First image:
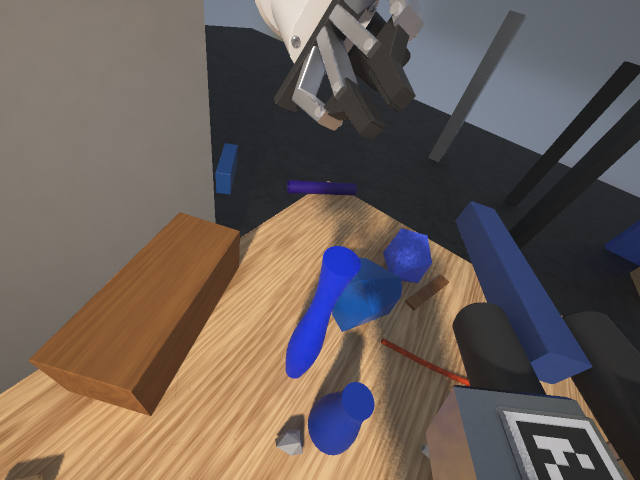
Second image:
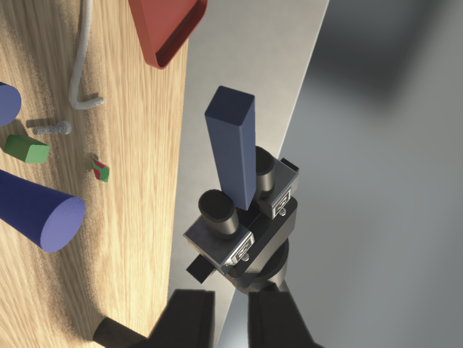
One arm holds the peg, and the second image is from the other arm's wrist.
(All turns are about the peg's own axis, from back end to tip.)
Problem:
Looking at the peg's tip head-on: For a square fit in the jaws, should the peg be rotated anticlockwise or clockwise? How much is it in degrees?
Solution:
clockwise, 18°

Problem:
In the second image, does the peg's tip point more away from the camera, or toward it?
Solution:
toward

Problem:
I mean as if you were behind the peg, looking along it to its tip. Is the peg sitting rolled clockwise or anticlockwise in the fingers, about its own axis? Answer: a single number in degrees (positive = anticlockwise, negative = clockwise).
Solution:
-18

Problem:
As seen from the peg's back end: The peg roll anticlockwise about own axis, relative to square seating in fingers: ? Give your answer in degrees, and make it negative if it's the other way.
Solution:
-18

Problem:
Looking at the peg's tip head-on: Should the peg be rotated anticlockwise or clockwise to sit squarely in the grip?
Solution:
clockwise
